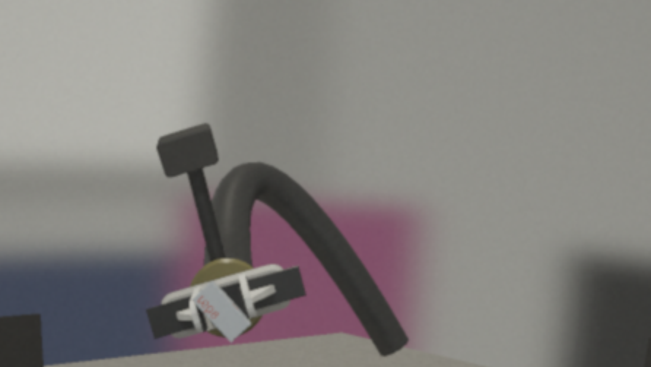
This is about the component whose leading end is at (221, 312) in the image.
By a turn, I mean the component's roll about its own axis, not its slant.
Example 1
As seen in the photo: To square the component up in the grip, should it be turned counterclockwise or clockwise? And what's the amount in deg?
clockwise, 27°

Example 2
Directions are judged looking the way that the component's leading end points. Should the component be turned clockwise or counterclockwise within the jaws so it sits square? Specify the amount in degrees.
counterclockwise, 27°

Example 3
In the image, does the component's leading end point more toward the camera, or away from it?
toward
